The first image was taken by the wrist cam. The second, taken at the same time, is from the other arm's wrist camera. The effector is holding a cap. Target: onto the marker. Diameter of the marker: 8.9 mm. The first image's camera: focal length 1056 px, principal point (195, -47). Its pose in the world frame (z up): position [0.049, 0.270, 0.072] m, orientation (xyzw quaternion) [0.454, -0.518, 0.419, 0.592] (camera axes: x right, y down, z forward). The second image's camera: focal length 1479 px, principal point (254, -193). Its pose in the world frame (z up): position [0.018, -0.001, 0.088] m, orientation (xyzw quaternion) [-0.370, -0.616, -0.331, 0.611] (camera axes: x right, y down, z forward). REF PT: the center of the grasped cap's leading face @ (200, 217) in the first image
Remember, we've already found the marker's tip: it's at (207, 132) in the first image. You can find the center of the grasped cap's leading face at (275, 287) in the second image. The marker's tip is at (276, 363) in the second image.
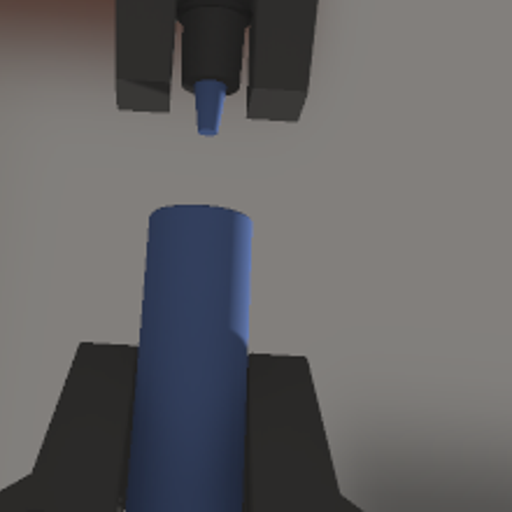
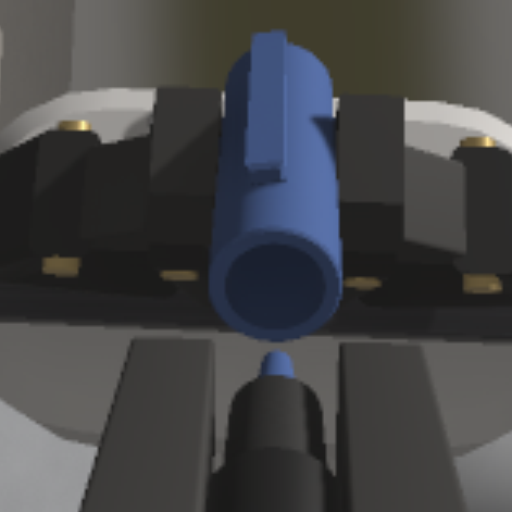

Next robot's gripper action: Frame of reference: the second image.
It's lined up and straight, so slide it straight on.
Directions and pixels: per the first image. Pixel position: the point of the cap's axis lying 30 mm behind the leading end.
(185, 479)
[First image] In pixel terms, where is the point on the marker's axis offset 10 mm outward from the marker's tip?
(203, 207)
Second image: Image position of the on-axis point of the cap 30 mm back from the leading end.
(277, 130)
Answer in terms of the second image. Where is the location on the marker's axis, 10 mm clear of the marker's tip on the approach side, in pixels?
(277, 294)
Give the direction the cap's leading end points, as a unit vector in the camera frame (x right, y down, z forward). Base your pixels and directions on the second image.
[-0.02, 0.30, -0.95]
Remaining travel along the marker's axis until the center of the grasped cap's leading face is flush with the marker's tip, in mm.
11.4 mm
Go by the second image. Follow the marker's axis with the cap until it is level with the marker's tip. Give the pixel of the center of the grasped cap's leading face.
(273, 364)
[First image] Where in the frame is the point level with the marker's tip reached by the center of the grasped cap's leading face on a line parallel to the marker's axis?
(205, 132)
